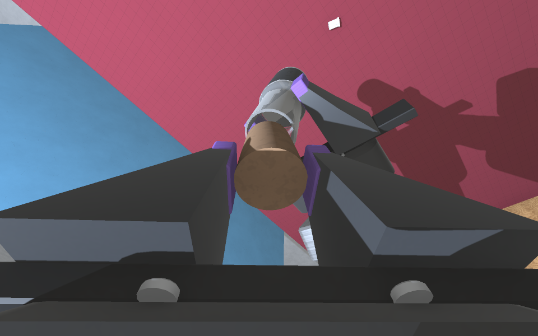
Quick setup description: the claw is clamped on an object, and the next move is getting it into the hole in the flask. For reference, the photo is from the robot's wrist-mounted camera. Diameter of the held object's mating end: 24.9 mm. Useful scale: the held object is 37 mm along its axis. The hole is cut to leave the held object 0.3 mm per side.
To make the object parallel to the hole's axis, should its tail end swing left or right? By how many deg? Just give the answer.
Left, 9°

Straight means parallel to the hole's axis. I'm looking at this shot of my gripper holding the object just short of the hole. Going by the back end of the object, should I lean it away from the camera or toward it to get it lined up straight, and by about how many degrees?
Away from the camera, 11°

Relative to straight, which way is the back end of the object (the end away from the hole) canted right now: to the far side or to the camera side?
Camera side

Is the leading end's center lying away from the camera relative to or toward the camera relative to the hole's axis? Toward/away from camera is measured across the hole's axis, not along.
Away

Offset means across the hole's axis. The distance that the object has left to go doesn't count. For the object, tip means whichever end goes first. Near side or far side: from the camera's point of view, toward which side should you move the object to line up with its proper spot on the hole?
Near side

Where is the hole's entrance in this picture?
[270, 135]

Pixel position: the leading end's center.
[268, 142]

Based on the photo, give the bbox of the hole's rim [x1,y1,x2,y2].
[247, 111, 294, 155]

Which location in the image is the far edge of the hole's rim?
[262, 153]

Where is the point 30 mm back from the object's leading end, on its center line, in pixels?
[270, 171]

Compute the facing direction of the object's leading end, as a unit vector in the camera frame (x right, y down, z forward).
[-0.02, -0.49, 0.87]

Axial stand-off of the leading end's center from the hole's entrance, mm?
5 mm

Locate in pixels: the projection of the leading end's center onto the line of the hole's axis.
[268, 139]

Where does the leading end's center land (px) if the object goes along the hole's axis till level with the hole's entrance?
[269, 138]
